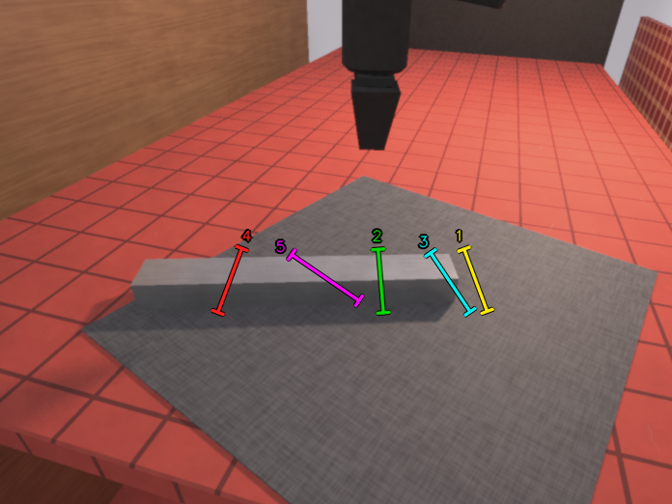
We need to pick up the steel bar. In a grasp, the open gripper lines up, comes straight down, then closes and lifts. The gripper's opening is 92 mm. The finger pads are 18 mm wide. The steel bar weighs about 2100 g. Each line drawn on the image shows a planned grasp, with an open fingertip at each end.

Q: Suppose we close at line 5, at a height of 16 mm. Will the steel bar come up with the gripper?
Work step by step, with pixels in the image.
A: Open fingertips: (291, 254) and (358, 300)
Way in: clear.
The fingers overlap it by 10 mm from their tips.
They meet a corner or a slope.
That's too steep for friction to hold.
Answer: No.
